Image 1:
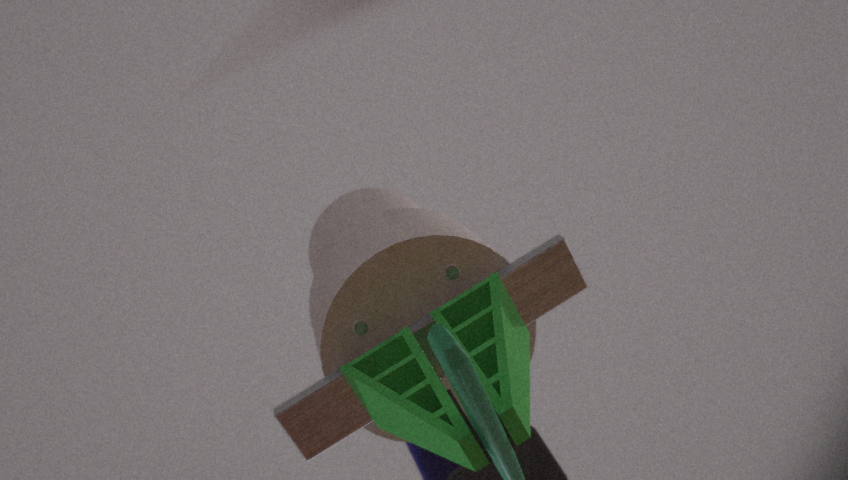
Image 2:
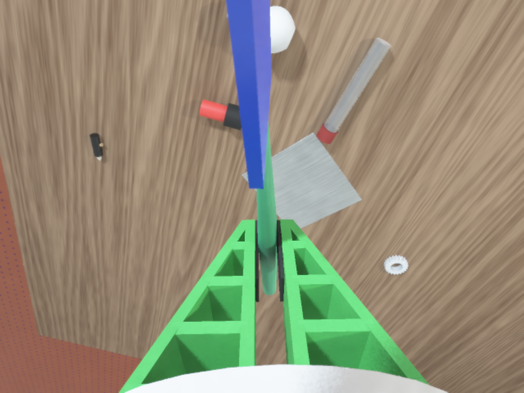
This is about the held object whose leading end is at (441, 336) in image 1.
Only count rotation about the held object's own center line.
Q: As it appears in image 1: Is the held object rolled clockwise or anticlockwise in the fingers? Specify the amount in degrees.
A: anticlockwise, 4°
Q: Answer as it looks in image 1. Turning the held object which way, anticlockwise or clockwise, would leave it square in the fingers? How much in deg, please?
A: clockwise, 4°
